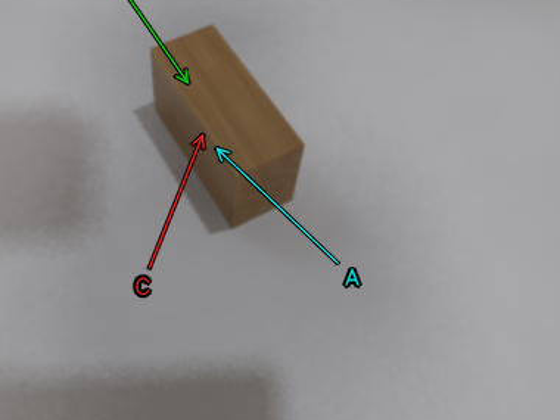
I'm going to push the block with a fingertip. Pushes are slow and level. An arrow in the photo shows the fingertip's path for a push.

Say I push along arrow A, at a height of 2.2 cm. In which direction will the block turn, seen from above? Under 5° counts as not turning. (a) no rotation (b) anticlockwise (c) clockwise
c
